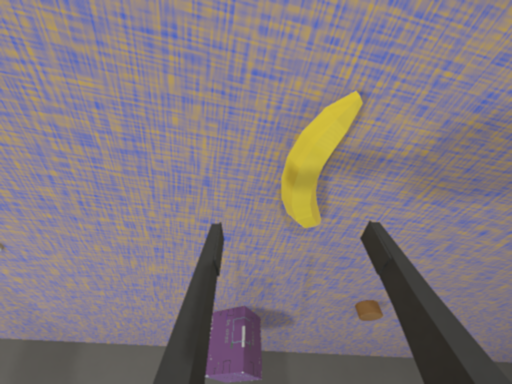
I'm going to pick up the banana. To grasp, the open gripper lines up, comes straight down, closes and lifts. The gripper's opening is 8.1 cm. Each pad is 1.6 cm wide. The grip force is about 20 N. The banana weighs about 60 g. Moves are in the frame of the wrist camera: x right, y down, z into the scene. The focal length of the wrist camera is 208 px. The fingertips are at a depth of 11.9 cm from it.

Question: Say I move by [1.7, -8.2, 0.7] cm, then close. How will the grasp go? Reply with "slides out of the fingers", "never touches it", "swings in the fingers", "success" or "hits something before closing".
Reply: never touches it

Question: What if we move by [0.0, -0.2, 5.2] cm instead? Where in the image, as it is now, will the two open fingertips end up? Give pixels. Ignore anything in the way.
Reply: [233, 216] and [331, 215]

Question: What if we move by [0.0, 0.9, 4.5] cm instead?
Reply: [232, 231] and [334, 230]

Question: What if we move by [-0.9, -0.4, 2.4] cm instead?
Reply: [215, 218] and [332, 217]

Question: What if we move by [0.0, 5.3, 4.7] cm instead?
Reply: [232, 286] and [333, 285]
